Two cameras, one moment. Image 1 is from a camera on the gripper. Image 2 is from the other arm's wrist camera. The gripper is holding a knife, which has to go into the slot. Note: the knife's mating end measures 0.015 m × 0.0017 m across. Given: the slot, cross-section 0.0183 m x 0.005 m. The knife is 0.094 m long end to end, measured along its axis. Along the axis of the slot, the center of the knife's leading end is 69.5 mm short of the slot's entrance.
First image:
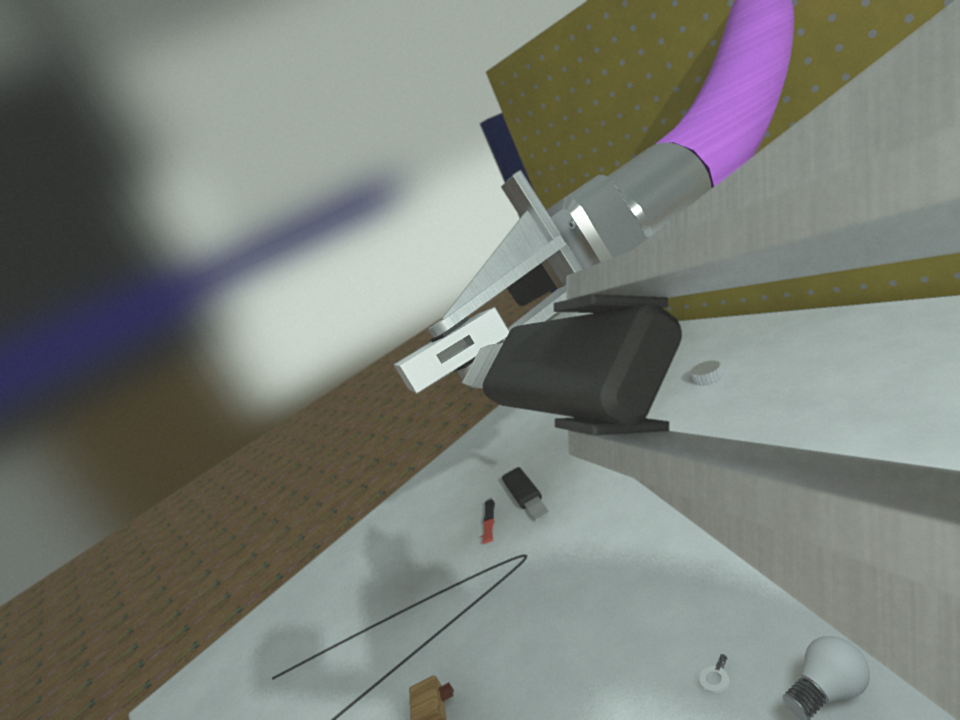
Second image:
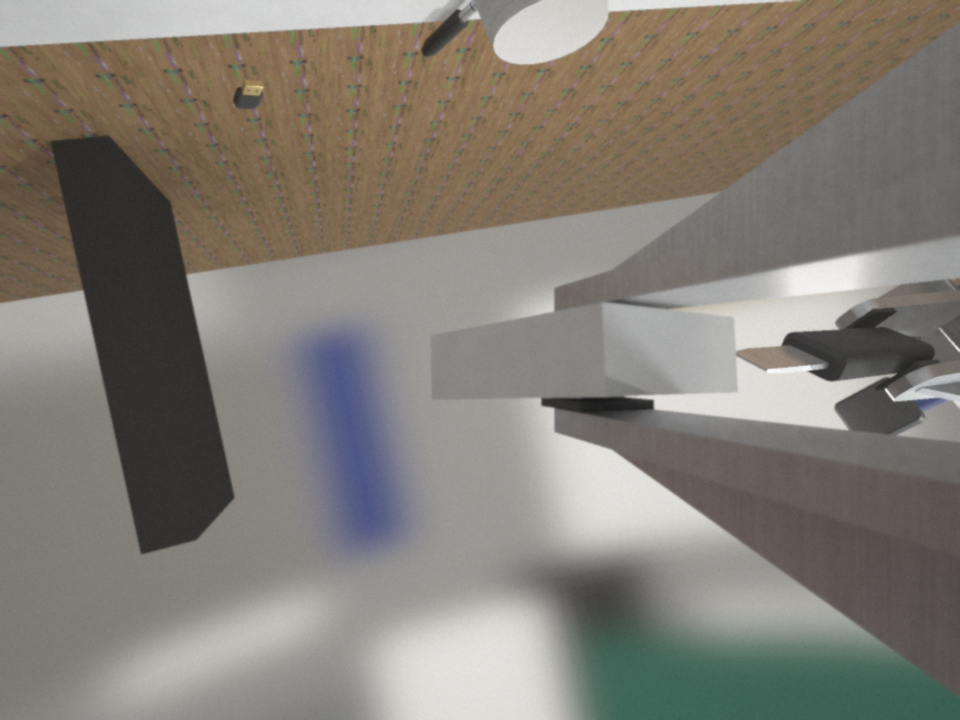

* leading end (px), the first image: [472, 365]
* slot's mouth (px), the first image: [455, 349]
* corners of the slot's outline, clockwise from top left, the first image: [435, 354], [469, 334], [474, 343], [441, 364]
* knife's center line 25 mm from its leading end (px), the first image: [501, 365]
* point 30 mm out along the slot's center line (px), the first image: [468, 347]
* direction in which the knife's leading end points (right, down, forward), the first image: [-0.36, 0.01, 0.93]
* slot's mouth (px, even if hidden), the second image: [629, 364]
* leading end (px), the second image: [749, 361]
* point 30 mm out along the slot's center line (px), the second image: [704, 366]
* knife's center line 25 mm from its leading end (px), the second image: [797, 357]
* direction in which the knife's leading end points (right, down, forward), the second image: [-0.88, 0.06, -0.48]
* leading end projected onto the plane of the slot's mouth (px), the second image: [599, 357]
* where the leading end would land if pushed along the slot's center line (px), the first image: [441, 364]
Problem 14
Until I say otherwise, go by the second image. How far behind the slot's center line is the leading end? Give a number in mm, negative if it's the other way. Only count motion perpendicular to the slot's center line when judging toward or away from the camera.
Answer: 9.4
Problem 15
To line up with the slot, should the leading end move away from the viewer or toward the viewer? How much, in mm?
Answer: toward, 9.4 mm
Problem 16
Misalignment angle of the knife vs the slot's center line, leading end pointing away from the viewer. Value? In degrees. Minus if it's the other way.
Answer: 7
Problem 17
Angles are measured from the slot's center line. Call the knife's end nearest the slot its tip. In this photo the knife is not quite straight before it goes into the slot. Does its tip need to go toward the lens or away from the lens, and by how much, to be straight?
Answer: Toward the lens, 7°
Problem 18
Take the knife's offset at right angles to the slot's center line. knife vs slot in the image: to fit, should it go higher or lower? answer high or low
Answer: low
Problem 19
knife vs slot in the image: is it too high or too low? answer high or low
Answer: high
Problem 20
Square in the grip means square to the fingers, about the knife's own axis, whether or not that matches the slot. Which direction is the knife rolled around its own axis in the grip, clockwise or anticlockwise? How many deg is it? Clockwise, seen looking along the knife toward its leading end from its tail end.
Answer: clockwise, 30 degrees
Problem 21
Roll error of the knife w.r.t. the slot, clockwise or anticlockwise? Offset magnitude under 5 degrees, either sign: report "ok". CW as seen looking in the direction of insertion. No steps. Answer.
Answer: anticlockwise
